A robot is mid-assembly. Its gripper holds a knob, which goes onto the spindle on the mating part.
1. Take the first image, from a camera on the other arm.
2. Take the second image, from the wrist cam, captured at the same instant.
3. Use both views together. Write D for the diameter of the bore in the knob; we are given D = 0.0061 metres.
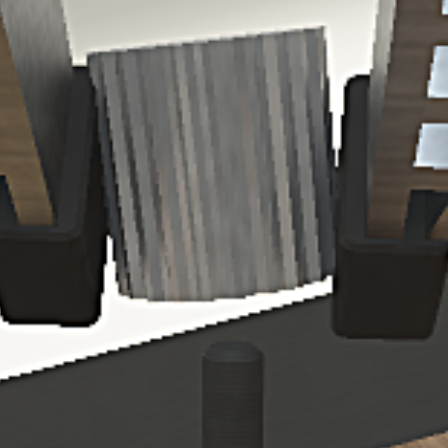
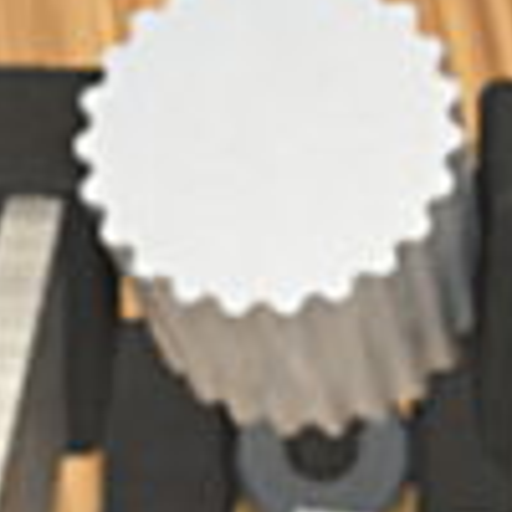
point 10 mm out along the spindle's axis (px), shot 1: (233, 237)

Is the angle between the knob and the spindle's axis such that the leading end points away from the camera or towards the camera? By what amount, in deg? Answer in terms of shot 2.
towards, 0.6 degrees
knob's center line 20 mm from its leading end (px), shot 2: (269, 135)
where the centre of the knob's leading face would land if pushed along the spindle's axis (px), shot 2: (315, 306)
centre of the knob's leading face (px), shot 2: (314, 269)
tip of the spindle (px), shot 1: (233, 345)
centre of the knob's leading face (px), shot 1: (230, 279)
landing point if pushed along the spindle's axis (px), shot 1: (230, 348)

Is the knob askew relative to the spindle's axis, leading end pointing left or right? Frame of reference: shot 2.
right

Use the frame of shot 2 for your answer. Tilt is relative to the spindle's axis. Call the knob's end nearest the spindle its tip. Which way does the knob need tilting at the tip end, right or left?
Left
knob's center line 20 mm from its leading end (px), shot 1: (205, 48)
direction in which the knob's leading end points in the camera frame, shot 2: [0.13, 0.47, 0.87]
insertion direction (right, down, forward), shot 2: [0.02, 0.46, 0.89]

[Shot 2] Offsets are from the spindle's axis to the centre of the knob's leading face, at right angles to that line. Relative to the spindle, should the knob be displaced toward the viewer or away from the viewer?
Away from the viewer

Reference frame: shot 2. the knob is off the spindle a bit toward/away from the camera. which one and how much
toward, 1.4 mm
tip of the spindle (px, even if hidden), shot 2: (319, 284)
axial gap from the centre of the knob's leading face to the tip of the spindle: 6.5 mm
